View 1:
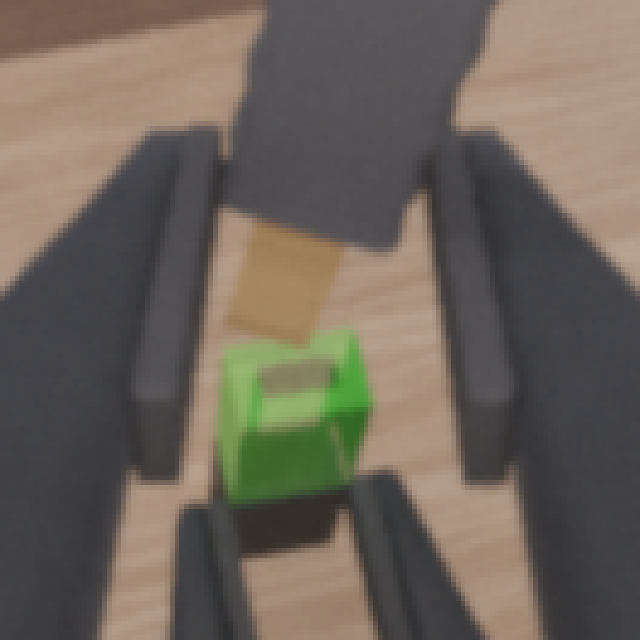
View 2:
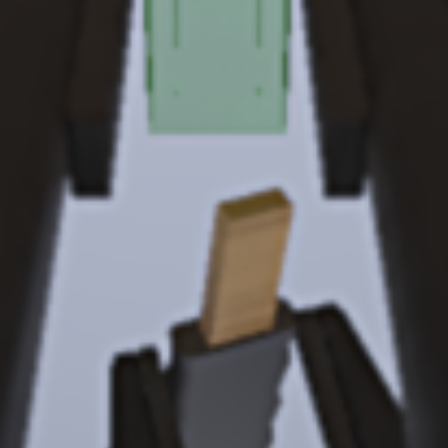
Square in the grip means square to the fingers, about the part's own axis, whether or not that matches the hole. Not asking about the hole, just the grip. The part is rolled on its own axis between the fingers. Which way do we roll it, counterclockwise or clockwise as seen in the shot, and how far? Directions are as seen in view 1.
Counterclockwise, 12°
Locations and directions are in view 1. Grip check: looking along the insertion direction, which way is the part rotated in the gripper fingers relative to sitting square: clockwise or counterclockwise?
Clockwise
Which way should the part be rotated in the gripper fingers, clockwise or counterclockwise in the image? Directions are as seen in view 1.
Counterclockwise
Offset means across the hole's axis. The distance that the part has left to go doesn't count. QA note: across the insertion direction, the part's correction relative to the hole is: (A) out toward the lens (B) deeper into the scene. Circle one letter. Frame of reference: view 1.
B
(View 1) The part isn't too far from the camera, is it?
No, it isn't.
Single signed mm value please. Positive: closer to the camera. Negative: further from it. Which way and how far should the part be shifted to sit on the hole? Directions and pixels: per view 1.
-1.5
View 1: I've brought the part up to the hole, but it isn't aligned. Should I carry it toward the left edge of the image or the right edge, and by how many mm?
The right edge, 3.0 mm
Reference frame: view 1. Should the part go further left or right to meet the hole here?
right
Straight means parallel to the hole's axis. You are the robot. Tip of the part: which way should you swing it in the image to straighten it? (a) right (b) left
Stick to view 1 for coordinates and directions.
a
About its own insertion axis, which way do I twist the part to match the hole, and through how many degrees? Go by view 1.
Counterclockwise, through 26 degrees.
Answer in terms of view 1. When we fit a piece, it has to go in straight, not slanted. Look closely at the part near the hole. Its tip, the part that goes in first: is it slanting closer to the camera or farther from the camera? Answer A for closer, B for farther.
A
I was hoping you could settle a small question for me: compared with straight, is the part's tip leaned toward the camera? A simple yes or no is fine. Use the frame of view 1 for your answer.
Yes
